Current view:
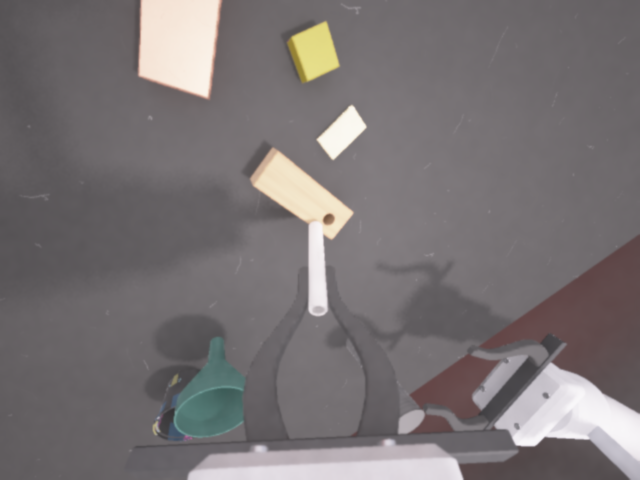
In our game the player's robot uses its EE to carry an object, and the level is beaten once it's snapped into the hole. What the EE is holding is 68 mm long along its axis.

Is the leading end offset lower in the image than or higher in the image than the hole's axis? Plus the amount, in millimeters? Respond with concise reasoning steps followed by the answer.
Leading end at (315,226), hole at (328,219)
Gap along the axis ≈ 2.5 mm
Pushed straight in, it lands at (314,225)
Its miss has a component of 4.2 px toward the bottom of the picture
Scale that way ≈ 1.34 px/mm
Offset = 4.2 / 1.34 = 3.1 mm
=> lower, 3.1 mm
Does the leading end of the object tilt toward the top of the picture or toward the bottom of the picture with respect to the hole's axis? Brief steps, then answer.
Leading end at (315,226)
50 mm back along its center line: (317,281)
If it were straight, that would be at (345,263)
The difference has a component of 17.0 px toward the bottom of the picture
At about 1.62 px/mm, that's 17.0 / 1.62 = 10.5 mm
Its back end leans asin(10.5 / 50) = 12° that way, so its leading end points toward the top of the picture
=> up
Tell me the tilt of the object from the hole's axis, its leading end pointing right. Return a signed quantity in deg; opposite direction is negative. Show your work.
Leading end at (315,226)
50 mm back along its center line: (317,281)
If it were straight, that would be at (345,263)
The difference has a component of 25.7 px left
At about 1.83 px/mm, that's 25.7 / 1.83 = 14.0 mm
Its back end leans asin(14.0 / 50) = 16° that way, so its leading end points right
=> 16
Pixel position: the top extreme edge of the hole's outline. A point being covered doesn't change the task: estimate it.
(328,213)
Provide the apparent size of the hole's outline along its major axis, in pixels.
13 px
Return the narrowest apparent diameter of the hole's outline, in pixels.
12 px
